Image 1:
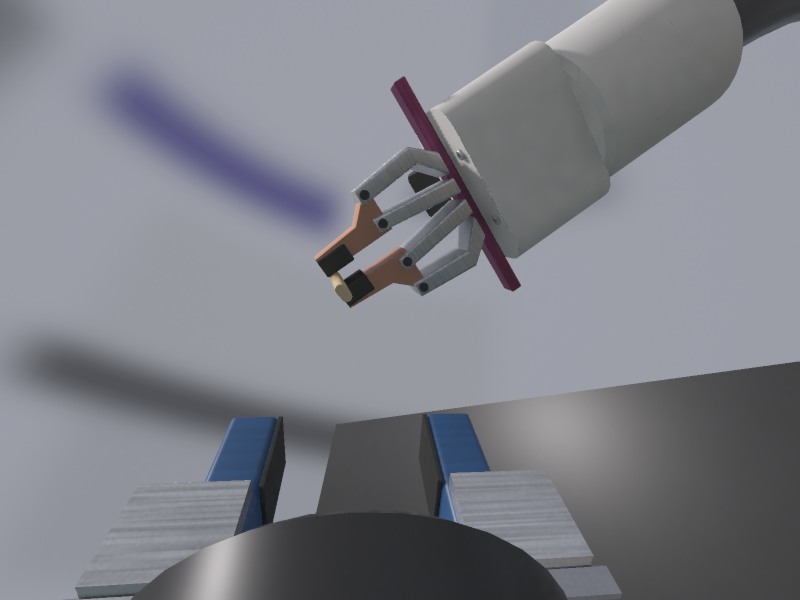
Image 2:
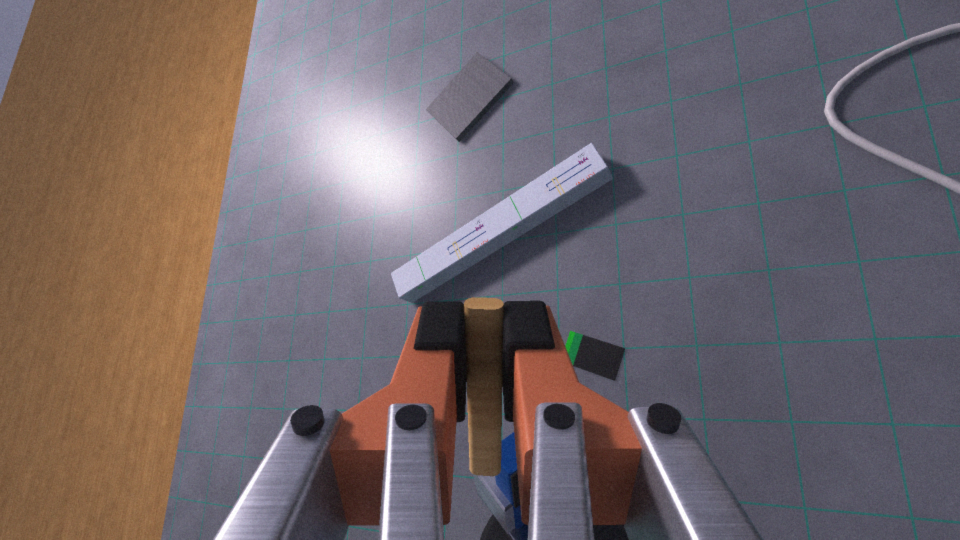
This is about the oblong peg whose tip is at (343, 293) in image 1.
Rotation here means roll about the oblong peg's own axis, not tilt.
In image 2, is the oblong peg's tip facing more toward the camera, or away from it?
away
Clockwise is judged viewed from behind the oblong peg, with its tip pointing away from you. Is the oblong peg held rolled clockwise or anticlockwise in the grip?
clockwise
